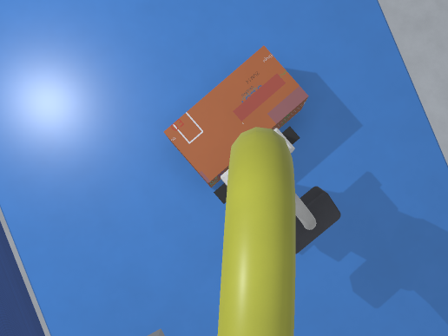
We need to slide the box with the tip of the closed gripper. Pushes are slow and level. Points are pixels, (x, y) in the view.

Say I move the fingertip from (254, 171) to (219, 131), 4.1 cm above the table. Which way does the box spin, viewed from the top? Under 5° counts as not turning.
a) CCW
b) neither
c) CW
c
